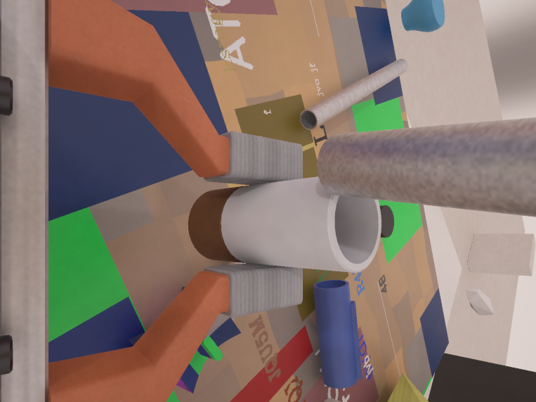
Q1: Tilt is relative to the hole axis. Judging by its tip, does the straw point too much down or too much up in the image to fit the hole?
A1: up

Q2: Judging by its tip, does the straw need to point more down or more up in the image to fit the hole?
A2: down

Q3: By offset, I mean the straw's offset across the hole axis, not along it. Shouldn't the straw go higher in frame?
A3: No

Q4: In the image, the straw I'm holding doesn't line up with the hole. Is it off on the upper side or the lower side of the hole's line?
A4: upper

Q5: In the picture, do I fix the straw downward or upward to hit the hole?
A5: Fix it downward in the picture.

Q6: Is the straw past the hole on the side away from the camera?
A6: No

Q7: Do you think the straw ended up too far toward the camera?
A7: Yes

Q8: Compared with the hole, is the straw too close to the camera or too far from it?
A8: Too close

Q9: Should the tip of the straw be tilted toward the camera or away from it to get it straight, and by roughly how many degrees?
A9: Toward the camera, 12°
